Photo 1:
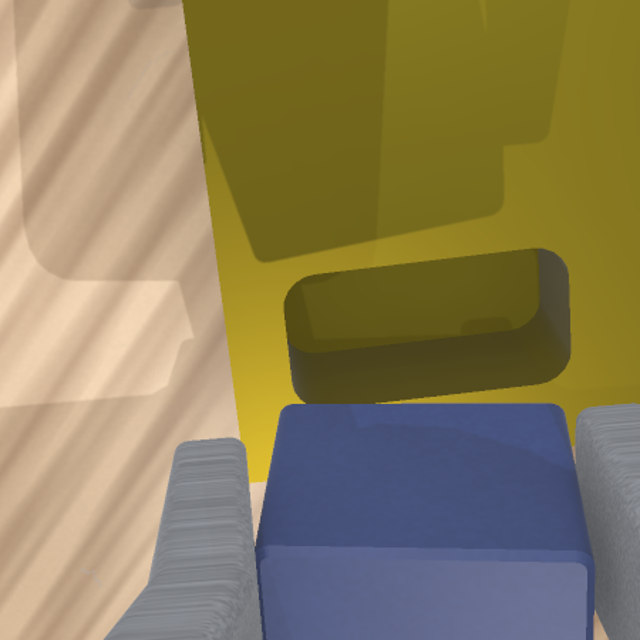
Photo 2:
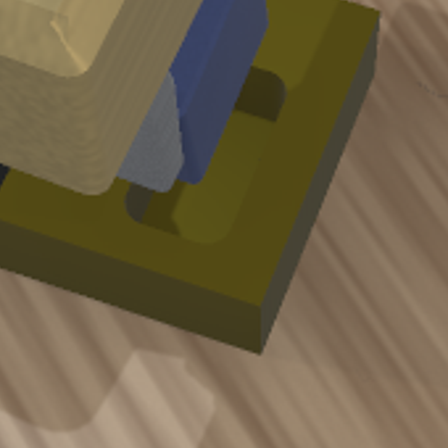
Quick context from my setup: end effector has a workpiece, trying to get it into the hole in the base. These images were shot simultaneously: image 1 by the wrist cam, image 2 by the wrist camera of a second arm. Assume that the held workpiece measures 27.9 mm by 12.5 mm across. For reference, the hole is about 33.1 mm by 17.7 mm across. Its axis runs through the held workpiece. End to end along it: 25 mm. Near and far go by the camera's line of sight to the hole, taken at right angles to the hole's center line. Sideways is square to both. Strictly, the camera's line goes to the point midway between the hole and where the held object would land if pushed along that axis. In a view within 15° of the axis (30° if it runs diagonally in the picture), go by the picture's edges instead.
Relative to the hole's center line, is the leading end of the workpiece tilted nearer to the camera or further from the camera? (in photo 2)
Further

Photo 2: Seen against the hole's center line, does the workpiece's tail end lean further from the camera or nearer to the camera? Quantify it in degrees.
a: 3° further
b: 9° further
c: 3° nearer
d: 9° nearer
d

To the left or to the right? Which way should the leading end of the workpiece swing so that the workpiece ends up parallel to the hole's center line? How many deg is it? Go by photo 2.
Left, 4°

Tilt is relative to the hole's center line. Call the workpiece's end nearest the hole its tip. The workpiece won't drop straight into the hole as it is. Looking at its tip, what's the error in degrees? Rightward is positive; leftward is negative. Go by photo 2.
+4°

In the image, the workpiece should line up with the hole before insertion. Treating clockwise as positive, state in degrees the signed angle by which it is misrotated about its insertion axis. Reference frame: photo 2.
+2°

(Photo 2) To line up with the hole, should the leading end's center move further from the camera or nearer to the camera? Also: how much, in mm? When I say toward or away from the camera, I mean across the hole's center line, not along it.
Further, 5 mm

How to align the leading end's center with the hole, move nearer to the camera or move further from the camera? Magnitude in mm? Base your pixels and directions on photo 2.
Further, 5 mm
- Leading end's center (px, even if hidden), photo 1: [421, 454]
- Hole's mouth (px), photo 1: [428, 330]
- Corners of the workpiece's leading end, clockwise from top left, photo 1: [286, 406], [557, 405], [556, 502], [293, 499]
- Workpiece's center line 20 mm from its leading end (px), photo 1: [421, 579]
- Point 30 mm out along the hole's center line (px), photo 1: [482, 468]
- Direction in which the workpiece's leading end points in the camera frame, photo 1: [0.15, -0.37, 0.92]
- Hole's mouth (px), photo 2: [206, 146]
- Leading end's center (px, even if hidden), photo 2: [196, 89]
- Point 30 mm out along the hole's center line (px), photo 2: [198, 36]
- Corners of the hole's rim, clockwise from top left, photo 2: [191, 46], [293, 78], [221, 250], [116, 215]
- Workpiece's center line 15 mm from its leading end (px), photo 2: [185, 43]
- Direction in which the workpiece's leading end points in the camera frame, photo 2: [0.06, 0.17, 0.98]
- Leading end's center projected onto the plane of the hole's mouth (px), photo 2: [203, 174]
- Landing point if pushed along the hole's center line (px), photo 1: [386, 345]
